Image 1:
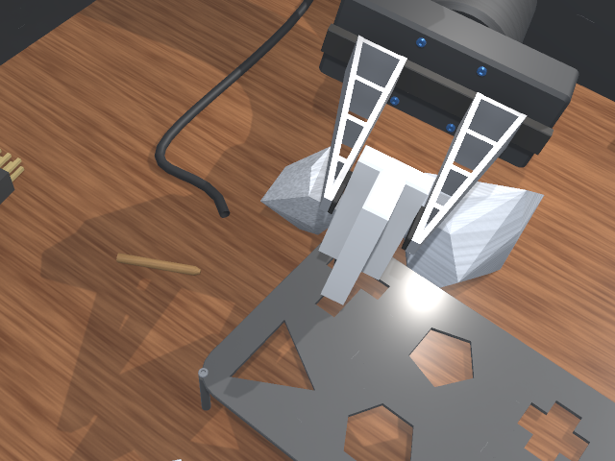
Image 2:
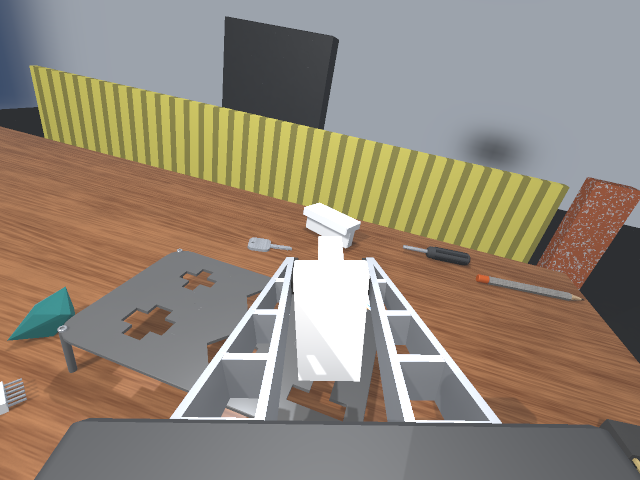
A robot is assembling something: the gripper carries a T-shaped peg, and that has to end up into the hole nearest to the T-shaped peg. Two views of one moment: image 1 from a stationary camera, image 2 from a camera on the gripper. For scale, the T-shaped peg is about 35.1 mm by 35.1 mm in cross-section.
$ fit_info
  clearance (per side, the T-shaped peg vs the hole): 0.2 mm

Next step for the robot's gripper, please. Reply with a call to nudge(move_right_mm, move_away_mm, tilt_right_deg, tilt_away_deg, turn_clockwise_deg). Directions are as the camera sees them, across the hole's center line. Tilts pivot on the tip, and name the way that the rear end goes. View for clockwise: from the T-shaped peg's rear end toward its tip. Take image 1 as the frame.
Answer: nudge(1.7, 5.1, -10, 0, 16)
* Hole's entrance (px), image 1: (344, 289)
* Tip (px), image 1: (343, 275)
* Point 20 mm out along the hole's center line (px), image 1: (348, 268)
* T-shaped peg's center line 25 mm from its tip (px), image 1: (356, 249)
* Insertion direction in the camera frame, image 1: [-0.06, 0.60, 0.80]
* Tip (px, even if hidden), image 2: (328, 357)
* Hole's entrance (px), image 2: (322, 386)
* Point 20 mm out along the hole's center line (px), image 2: (328, 364)
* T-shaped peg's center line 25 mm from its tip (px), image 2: (329, 328)
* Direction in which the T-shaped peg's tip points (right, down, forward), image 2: [0.00, 0.87, 0.50]
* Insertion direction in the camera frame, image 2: [-0.17, 0.87, 0.46]
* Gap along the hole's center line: 20.1 mm
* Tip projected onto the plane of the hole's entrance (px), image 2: (323, 379)
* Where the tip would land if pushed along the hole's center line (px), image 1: (340, 296)
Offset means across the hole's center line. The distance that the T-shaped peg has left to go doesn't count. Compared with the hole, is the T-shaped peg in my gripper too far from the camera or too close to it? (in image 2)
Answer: It's too far from the camera.
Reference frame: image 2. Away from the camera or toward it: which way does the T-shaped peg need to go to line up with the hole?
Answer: toward
